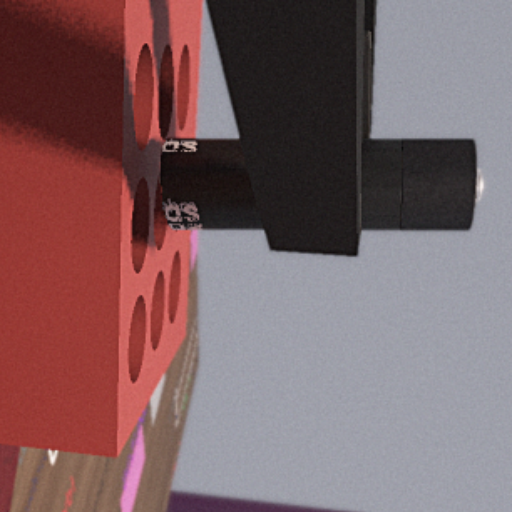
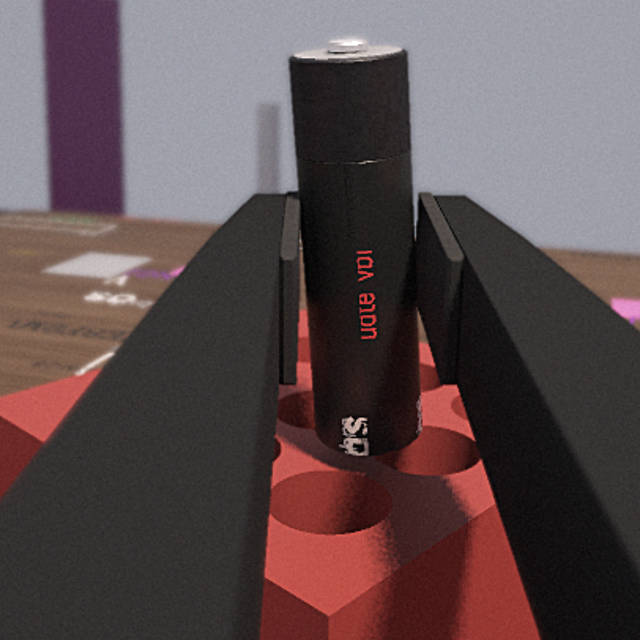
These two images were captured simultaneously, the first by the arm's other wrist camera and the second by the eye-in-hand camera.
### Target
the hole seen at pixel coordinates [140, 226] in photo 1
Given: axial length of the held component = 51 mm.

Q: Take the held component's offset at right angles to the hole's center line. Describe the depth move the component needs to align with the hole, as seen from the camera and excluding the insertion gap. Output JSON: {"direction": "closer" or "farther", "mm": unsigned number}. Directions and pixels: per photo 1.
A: {"direction": "closer", "mm": 3.6}

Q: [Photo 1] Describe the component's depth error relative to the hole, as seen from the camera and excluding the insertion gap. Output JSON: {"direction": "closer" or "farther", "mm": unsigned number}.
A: {"direction": "farther", "mm": 3.6}

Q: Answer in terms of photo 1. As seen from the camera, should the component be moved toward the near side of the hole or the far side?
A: near

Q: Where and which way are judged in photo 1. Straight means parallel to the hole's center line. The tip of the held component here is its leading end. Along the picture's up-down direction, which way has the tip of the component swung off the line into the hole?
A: Downward

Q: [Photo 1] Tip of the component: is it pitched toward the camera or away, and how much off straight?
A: Away, 3°

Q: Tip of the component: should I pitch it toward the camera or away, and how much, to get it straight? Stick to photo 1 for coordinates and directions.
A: Toward, 3°

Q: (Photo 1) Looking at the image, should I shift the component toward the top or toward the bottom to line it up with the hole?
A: Shift it toward the bottom of the image.

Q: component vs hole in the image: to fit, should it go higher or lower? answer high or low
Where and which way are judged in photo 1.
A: low
